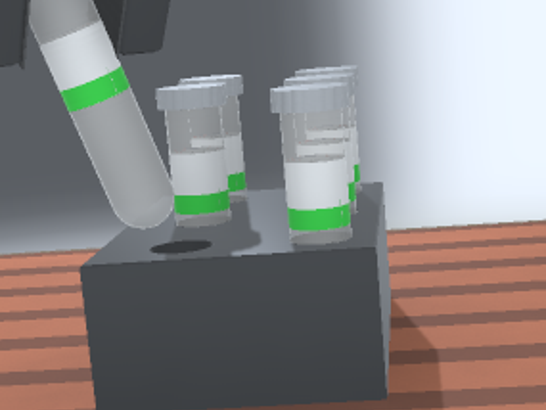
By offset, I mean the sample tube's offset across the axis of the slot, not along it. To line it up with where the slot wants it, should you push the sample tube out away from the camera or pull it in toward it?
Push out
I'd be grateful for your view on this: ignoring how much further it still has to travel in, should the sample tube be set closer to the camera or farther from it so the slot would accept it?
farther
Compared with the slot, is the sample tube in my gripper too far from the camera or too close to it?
It's too close to the camera.
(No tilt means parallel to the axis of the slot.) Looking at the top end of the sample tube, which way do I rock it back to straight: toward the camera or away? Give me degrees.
Away from the camera, 4°
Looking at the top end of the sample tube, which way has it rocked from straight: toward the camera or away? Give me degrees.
Toward the camera, 4°
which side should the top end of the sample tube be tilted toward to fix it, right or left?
right
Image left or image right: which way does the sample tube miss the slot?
Image left
